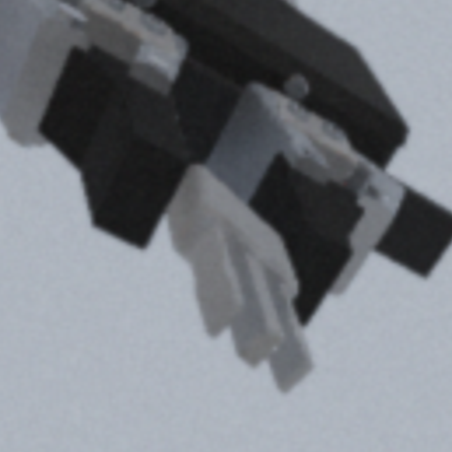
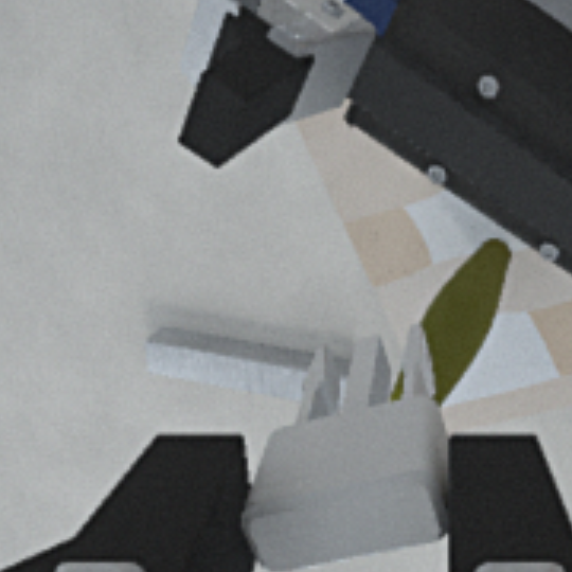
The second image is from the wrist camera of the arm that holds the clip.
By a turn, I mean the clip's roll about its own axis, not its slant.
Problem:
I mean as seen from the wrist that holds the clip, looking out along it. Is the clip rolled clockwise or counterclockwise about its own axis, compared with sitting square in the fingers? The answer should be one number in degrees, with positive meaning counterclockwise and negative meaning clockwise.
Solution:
+14
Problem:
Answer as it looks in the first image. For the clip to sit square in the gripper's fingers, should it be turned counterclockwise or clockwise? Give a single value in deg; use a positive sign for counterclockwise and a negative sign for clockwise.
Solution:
+14
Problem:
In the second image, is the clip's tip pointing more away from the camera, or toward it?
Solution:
away
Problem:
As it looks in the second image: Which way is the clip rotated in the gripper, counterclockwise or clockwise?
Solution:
counterclockwise
